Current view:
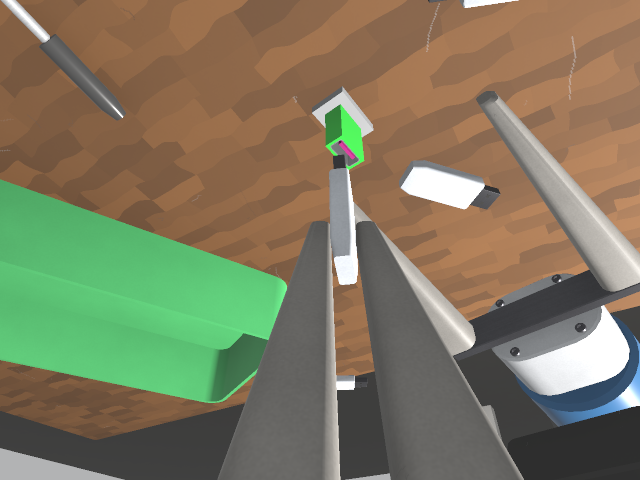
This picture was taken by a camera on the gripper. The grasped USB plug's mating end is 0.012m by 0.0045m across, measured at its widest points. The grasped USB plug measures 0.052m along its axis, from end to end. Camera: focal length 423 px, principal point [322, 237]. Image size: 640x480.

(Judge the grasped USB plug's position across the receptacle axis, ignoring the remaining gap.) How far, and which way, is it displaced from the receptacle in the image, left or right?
2.1 mm left

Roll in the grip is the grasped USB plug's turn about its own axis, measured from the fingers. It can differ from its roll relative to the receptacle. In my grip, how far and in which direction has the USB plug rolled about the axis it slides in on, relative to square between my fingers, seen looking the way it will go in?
9° counterclockwise

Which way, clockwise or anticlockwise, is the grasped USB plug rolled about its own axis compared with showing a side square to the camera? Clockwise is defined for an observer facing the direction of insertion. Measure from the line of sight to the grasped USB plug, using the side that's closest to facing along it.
Anticlockwise

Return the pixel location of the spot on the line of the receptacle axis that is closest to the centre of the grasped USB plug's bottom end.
[345, 167]

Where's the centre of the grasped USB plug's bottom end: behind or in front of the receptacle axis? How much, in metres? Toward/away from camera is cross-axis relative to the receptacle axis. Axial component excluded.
In front, 0.0002 m

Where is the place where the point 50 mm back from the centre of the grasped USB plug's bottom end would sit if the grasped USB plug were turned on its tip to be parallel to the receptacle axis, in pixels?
[345, 266]

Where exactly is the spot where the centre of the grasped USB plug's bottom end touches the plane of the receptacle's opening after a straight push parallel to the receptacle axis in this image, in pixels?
[340, 153]

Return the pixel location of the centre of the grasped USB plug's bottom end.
[340, 166]

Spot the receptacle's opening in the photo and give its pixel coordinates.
[345, 153]

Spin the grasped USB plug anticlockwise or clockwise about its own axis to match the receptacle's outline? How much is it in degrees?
Anticlockwise, 29°

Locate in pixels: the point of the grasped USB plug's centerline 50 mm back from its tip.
[345, 266]

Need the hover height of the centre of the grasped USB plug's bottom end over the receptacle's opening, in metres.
0.0088 m

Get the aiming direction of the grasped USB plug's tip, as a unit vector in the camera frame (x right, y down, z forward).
[0.00, -0.74, 0.67]

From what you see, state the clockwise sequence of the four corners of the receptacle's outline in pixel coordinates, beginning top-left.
[330, 146], [341, 139], [359, 160], [348, 166]

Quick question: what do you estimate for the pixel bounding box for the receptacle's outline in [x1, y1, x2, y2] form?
[330, 139, 359, 166]
